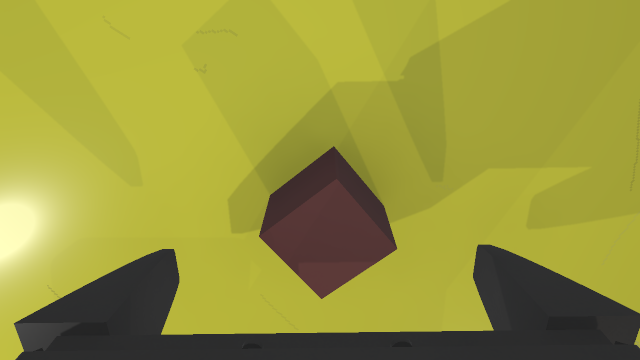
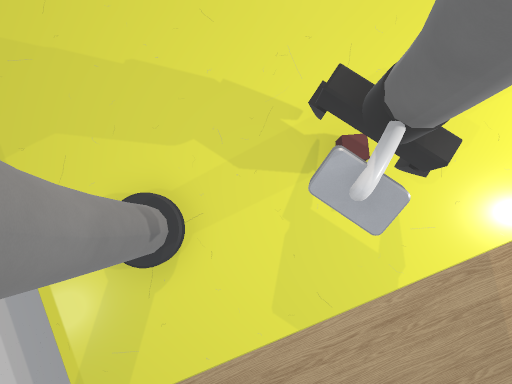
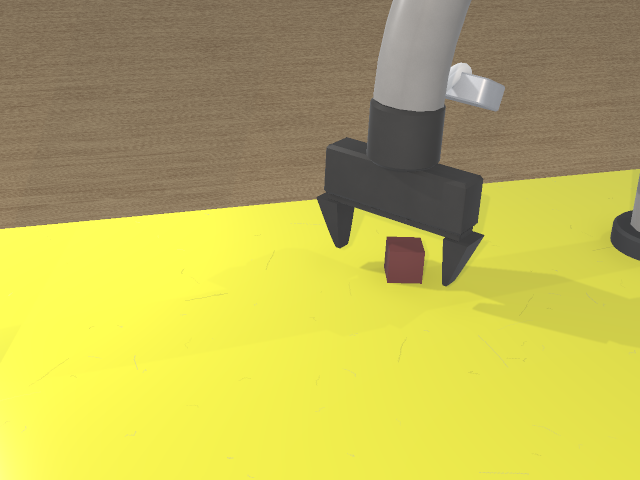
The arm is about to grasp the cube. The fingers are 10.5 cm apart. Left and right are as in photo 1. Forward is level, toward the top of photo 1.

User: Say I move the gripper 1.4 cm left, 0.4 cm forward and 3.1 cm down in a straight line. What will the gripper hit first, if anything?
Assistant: The table
